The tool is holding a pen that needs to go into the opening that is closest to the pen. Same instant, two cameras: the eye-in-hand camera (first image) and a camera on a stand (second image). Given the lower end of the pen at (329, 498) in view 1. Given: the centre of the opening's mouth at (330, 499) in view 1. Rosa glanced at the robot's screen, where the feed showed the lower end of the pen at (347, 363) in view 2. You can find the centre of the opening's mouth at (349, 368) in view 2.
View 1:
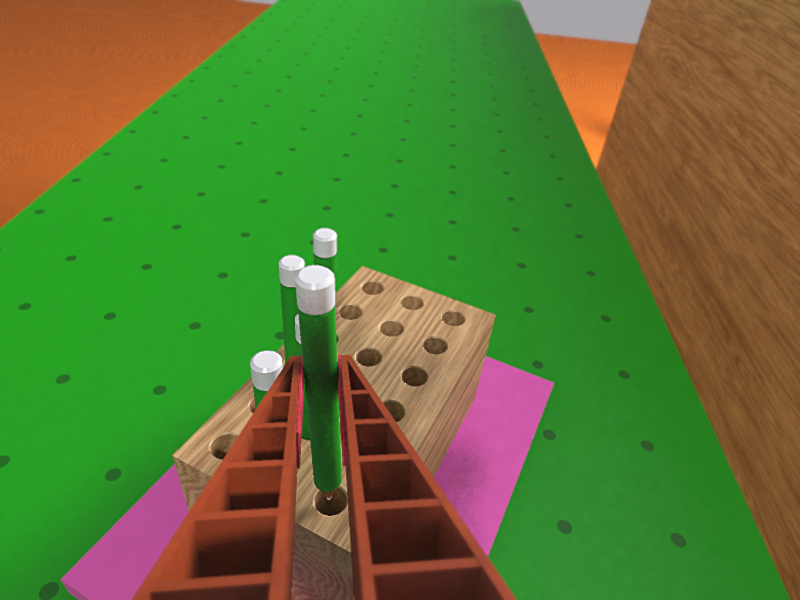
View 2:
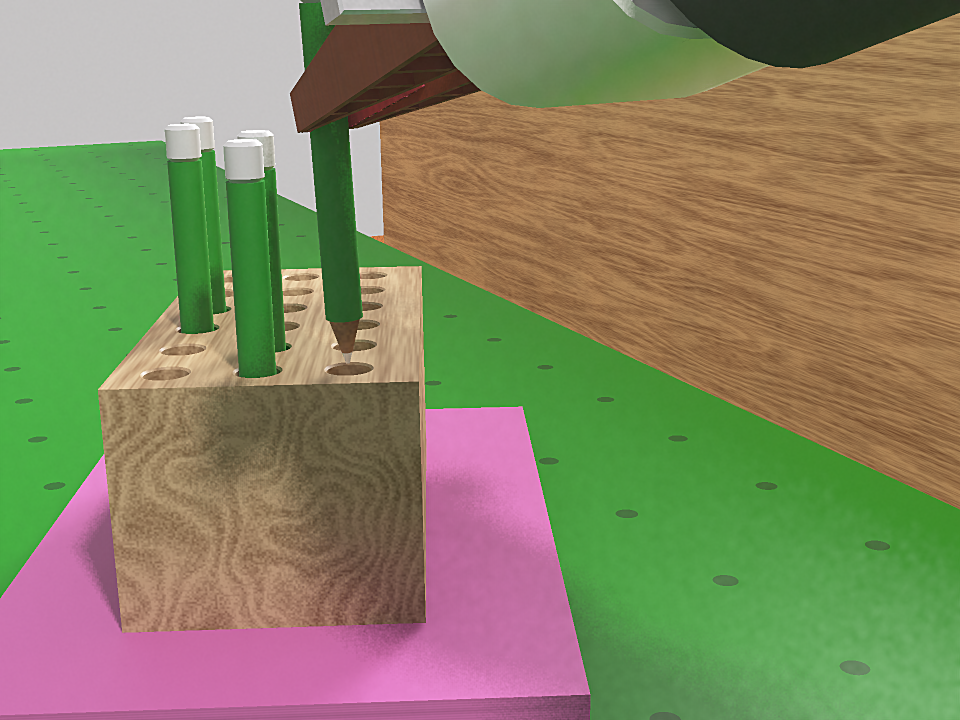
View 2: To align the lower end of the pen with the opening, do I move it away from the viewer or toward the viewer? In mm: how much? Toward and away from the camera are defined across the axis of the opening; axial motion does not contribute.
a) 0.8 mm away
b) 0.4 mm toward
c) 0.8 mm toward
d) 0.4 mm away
a
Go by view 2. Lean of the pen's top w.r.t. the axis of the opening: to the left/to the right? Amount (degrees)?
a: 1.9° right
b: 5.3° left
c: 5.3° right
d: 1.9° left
d
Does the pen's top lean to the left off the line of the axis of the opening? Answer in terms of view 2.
yes
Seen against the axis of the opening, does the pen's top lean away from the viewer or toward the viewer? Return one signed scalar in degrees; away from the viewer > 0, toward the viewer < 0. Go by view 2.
-1.2
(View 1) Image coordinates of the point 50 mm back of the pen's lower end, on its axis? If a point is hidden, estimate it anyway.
(322, 402)
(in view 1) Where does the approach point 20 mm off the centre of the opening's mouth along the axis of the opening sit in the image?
(331, 465)
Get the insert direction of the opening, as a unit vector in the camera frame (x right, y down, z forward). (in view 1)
[-0.08, 0.78, 0.63]
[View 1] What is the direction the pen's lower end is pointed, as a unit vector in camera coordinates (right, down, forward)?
[-0.04, 0.77, 0.63]
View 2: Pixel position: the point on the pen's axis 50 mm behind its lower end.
(331, 161)
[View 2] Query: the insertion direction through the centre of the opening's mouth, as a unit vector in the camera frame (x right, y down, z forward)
[0.01, 0.96, 0.27]
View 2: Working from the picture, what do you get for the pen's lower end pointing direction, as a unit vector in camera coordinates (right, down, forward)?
[0.05, 0.95, 0.29]
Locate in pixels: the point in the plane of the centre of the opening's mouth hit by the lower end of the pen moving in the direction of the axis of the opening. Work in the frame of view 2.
(348, 369)
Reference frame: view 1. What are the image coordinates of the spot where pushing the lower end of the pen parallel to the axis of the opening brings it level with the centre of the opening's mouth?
(329, 501)
